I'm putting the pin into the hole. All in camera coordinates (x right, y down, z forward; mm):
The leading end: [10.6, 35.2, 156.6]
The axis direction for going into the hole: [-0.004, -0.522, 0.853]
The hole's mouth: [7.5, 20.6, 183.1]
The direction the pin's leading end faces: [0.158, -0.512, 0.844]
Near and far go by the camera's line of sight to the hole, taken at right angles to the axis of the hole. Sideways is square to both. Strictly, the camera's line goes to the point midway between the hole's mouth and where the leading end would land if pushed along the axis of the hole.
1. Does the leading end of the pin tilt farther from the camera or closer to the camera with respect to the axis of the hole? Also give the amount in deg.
Farther, 1.0 degrees
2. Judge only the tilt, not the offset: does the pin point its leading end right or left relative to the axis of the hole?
Right
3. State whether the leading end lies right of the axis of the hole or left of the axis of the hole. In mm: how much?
Right, 3 mm
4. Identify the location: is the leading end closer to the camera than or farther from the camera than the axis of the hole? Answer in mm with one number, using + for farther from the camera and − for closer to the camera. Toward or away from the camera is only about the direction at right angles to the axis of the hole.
-1
